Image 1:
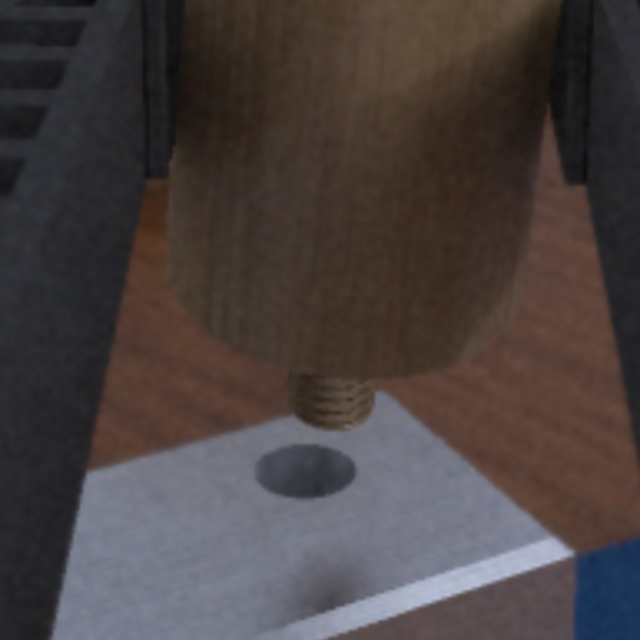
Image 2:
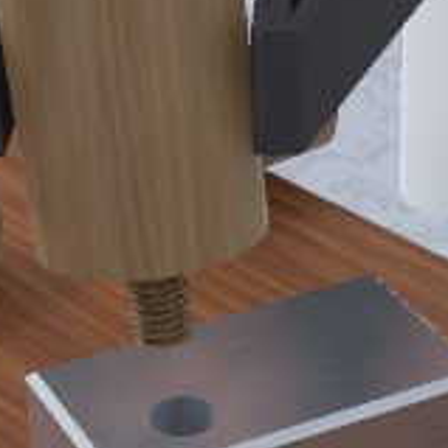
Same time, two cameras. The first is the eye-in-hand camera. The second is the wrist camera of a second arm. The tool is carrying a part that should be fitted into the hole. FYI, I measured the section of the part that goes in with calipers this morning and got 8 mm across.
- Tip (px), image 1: [329, 404]
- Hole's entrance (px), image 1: [304, 470]
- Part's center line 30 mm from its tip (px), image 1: [360, 110]
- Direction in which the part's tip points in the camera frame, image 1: [-0.08, 0.92, 0.39]
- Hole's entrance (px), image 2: [182, 416]
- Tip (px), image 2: [165, 338]
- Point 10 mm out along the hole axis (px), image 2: [180, 354]
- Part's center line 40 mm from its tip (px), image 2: [125, 39]
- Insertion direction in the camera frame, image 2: [0.03, 0.73, 0.68]
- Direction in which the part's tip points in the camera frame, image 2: [0.12, 0.83, 0.55]
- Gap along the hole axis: 9 mm
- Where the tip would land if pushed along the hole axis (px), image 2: [168, 396]
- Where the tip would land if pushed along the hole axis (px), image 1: [330, 499]

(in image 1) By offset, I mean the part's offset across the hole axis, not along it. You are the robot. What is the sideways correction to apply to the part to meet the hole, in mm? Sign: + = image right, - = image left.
-2 mm

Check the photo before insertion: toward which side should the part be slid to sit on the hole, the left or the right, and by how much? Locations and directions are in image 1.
The left, 2 mm

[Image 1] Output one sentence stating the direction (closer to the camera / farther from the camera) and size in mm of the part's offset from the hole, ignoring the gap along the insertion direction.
The part is 5 mm closer to the camera.

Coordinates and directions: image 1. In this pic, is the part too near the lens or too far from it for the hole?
Too near

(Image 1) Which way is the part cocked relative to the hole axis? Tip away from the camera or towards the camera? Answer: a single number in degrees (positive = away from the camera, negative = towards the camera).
9

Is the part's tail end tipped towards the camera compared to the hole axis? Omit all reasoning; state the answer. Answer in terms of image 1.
Yes

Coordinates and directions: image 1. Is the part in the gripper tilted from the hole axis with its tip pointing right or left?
Left

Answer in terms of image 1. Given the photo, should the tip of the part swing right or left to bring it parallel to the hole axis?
Right

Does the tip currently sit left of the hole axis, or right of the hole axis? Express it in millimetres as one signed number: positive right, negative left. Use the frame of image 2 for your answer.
-2

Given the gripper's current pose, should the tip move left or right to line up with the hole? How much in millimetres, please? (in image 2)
Right, 2 mm
